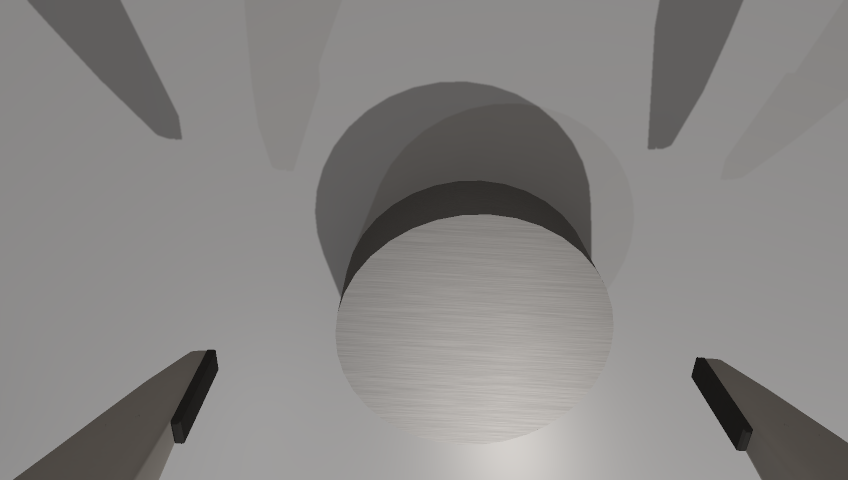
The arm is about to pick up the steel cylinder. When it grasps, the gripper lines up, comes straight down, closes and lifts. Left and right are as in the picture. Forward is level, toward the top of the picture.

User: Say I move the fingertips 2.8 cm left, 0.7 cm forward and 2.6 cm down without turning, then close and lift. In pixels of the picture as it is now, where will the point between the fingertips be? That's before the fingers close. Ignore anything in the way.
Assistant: (342, 278)

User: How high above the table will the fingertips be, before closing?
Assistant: 1.0 cm

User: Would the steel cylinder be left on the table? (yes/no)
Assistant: yes
